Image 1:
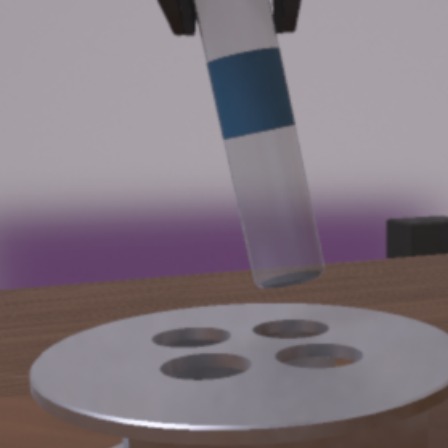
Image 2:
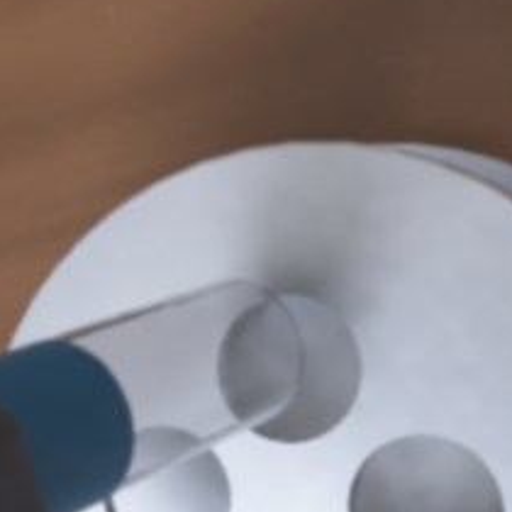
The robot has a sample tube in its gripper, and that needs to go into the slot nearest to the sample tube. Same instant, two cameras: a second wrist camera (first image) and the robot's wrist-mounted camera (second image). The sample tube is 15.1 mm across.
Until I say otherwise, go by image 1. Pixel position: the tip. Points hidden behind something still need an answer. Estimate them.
(290, 279)
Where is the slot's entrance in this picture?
(290, 328)
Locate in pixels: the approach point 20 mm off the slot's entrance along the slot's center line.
(288, 232)
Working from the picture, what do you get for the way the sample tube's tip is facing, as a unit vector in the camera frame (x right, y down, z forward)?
[0.20, 0.97, 0.12]
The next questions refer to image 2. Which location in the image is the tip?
(240, 350)
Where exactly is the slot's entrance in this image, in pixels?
(287, 369)
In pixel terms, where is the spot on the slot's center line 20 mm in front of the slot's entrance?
(217, 394)
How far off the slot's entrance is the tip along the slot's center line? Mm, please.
10 mm
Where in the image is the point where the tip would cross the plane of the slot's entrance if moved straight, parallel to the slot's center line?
(272, 341)
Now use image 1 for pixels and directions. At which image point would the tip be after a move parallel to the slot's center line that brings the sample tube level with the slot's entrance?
(291, 324)
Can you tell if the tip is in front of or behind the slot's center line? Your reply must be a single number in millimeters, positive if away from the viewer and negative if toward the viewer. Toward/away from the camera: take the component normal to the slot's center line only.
3
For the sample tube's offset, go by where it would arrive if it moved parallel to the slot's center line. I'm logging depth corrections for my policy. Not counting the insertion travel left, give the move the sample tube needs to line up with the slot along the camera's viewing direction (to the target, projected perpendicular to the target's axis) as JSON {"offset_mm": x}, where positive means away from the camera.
{"offset_mm": -3}
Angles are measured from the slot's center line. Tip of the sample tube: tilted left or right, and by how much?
Right by 11°
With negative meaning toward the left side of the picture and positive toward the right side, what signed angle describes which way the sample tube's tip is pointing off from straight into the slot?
+11°
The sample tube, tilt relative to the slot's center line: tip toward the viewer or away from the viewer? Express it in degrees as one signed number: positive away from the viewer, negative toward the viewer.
1
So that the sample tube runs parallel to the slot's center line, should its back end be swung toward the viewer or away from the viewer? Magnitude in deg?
1° away
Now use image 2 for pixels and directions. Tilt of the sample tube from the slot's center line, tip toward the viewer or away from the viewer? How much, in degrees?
10° toward
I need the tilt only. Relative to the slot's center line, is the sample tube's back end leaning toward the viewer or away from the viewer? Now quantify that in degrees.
10° away
